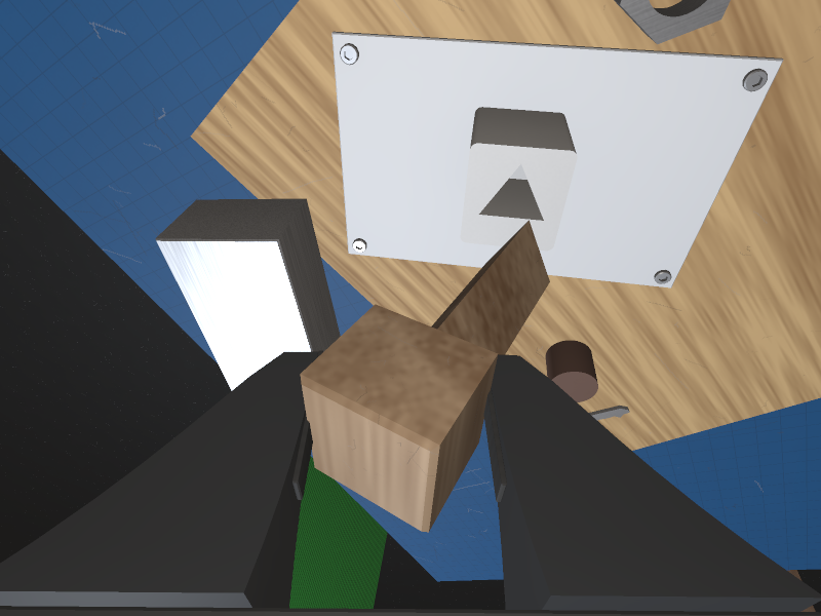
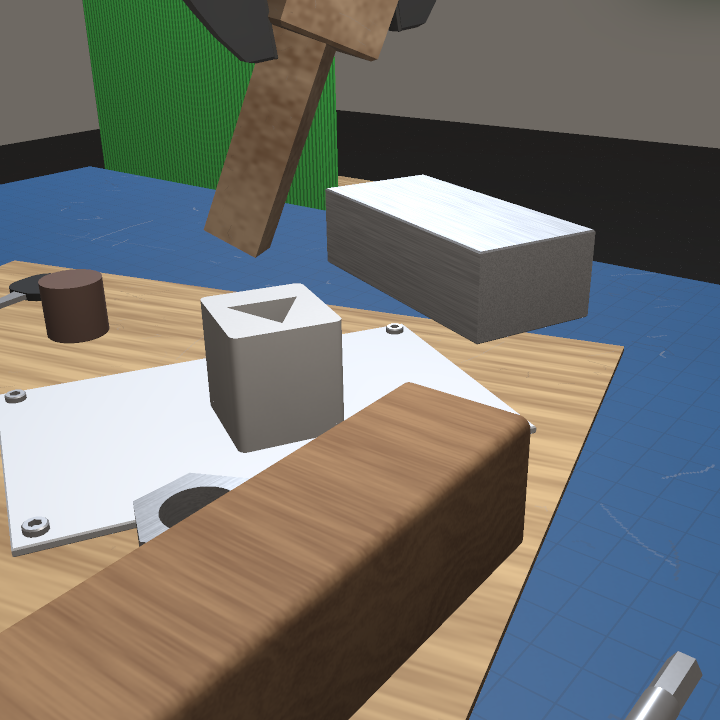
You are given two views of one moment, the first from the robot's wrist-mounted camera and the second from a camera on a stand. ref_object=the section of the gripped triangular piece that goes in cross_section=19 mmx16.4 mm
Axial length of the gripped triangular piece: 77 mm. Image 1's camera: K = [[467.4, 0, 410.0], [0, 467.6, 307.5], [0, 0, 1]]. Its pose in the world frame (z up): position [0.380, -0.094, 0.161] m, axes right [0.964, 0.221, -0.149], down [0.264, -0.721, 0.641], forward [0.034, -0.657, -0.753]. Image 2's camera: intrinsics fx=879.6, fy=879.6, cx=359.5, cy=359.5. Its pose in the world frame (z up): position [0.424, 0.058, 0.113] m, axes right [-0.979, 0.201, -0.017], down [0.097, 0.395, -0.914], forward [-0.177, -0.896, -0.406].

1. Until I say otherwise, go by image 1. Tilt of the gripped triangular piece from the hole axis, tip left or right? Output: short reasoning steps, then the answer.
Tip at (521, 255)
50 mm back along its center line: (438, 363)
If it were straight, that would be at (529, 394)
The difference has a component of 88.6 px left
At about 4.96 px/mm, that's 88.6 / 4.96 = 17.9 mm
Its tail end leans asin(17.9 / 50) = 21° that way, so its tip points right
So: Right

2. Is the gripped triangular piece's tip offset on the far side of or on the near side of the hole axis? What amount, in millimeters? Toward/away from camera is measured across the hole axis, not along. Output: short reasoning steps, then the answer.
Image 1: tip at (521, 255), hole at (514, 200)
Image 2: tip at (243, 245), hole at (268, 308)
Let g be the gap along the axis, d the offset away from image 1's camera, and s the offset to the right in image 1
s ≈ 1.3 mm
In image 1 it looks 15.0 mm out along the axis: 0.46 g + 0.89 d - 0.01 s = 15.0
In image 2 it looks 16.7 mm out along the axis: 0.94 g + 0.31 d - 0.17 s = 16.7
Solving: g = 15.0 mm, d = 9.1 mm
So: Far side, 9.1 mm

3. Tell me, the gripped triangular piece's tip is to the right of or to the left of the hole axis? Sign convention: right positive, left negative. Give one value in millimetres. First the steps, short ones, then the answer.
Tip at (521, 255), hole at (514, 200)
Gap along the axis ≈ 15.1 mm
Pushed straight in, it lands at (520, 227)
Its miss has a component of 4.4 px right
Scale that way ≈ 3.45 px/mm
Offset = 4.4 / 3.45 = 1.3 mm
So: 1.3

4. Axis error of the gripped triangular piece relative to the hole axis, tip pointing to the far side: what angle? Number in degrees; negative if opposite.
7
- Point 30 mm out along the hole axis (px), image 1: (516, 258)
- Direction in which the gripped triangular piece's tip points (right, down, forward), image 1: [0.51, -0.52, 0.69]
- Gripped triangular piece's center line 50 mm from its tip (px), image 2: (306, 52)
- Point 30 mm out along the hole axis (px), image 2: (261, 193)
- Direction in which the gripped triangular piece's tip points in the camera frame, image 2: [-0.34, 0.90, 0.28]
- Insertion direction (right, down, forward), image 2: [0.02, 0.91, 0.41]
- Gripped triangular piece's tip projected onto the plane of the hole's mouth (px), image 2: (247, 300)
